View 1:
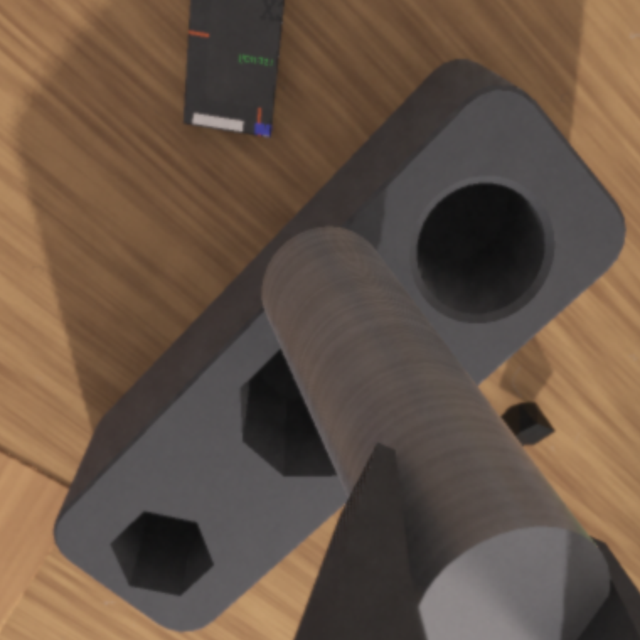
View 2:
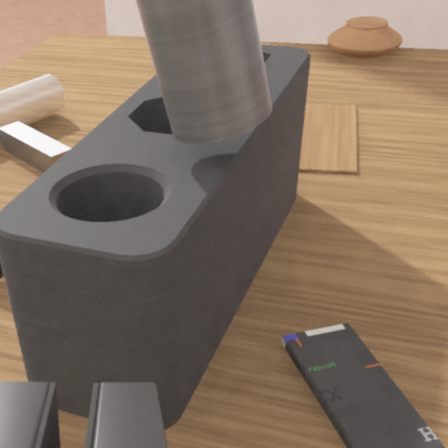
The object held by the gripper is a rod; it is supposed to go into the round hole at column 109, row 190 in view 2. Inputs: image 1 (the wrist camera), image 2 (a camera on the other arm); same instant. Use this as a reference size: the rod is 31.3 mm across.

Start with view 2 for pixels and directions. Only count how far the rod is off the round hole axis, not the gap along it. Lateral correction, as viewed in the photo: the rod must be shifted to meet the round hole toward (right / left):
Left

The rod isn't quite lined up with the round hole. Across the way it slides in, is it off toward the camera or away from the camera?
away

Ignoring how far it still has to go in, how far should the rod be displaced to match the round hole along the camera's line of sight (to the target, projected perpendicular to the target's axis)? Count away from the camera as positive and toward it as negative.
-21 mm

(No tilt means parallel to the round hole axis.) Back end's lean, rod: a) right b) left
b

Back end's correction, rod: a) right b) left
a
